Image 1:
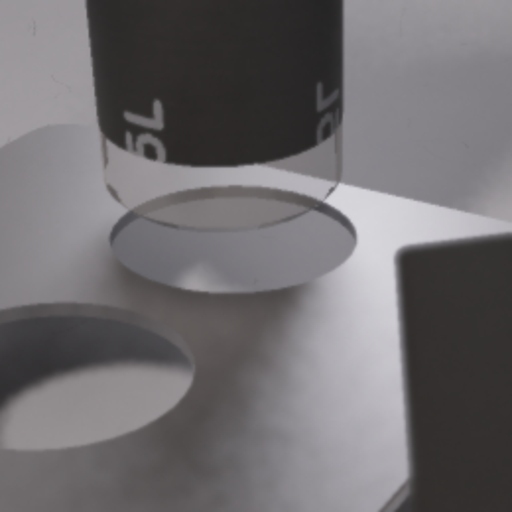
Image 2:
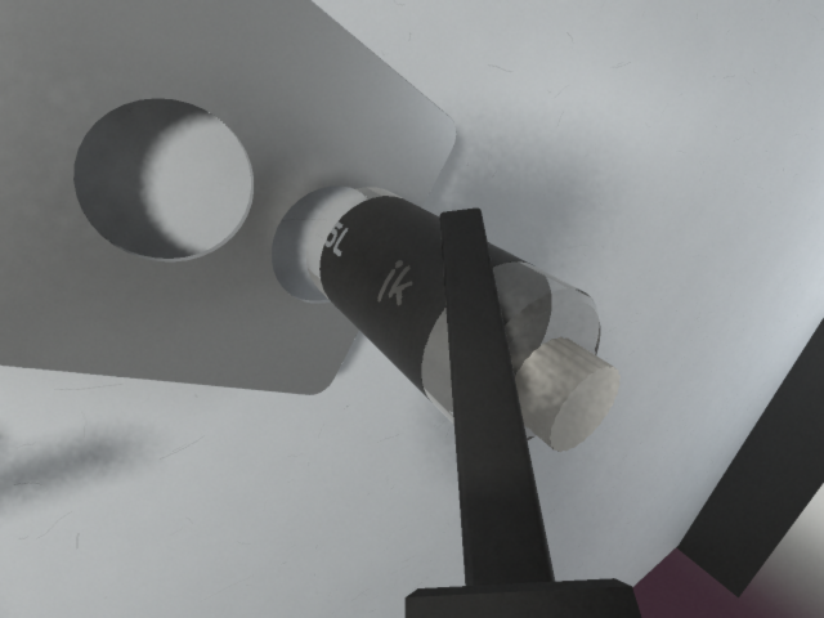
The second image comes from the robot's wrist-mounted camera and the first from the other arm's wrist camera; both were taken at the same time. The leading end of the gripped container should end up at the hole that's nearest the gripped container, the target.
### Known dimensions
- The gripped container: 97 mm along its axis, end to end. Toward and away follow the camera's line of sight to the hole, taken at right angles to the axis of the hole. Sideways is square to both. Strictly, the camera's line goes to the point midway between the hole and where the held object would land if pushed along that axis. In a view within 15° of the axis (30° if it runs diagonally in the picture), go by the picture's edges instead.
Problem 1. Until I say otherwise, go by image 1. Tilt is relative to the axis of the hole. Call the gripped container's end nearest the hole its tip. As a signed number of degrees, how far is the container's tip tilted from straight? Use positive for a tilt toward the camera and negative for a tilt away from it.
-3°
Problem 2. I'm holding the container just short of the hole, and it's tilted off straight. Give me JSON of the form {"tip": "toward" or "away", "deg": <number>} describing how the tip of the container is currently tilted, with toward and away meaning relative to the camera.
{"tip": "away", "deg": 3}
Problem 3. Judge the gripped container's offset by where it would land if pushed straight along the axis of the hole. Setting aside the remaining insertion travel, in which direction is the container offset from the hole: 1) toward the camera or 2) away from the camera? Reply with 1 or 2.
2
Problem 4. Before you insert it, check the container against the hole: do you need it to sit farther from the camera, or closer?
Closer
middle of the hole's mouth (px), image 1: (234, 235)
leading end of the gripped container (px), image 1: (223, 181)
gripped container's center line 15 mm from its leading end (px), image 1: (220, 101)
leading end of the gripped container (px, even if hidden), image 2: (360, 245)
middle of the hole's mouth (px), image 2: (331, 247)
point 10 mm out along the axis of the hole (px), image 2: (345, 258)
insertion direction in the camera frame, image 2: [-0.60, -0.44, 0.67]
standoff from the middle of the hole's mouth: 6.7 mm
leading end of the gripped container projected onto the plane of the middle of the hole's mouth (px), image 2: (351, 239)
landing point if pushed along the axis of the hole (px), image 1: (224, 216)
